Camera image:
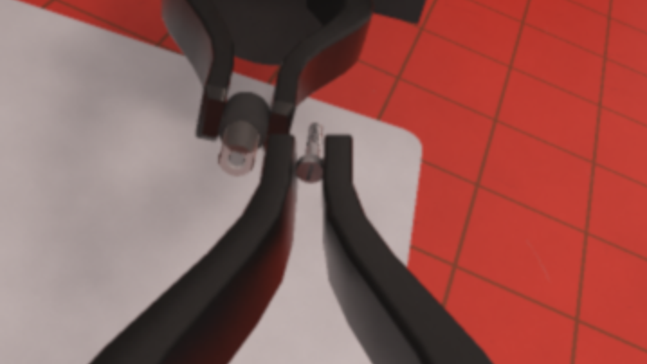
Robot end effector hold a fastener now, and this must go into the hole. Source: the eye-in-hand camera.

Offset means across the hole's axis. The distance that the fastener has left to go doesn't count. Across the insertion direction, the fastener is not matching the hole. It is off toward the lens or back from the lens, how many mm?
Toward the lens, 12.1 mm.
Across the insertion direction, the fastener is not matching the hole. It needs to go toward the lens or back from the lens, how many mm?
Back from the lens, 12.1 mm.
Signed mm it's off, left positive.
-15.6 mm
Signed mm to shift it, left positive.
15.6 mm
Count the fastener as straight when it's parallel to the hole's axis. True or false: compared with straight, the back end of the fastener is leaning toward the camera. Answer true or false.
false
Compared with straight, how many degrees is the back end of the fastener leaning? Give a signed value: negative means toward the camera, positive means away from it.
+4°
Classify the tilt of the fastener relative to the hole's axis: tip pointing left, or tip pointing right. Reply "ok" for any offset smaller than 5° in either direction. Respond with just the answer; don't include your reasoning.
ok
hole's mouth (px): [236, 160]
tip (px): [316, 127]
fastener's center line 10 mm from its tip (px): [312, 155]
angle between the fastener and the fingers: 4°
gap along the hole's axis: 2.0 mm
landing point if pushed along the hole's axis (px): [316, 123]
